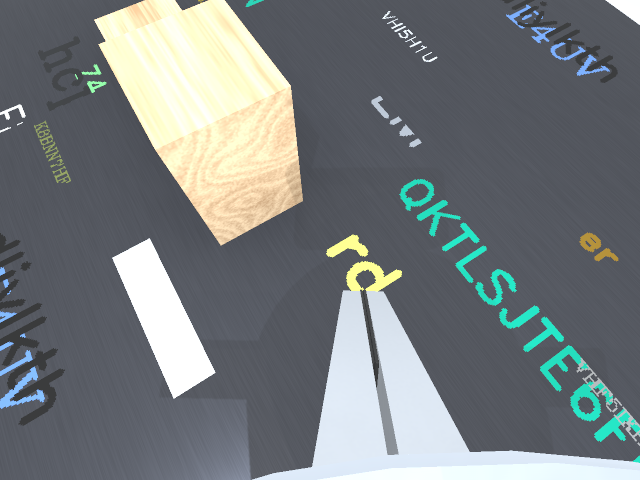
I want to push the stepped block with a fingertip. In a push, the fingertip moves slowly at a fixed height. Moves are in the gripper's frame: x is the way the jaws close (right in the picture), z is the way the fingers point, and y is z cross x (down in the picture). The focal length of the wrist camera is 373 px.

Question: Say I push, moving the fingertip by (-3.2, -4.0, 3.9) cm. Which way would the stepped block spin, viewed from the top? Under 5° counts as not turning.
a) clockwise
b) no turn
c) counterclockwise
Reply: c

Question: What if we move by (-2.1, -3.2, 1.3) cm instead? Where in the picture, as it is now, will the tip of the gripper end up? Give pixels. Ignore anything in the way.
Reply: (286, 177)
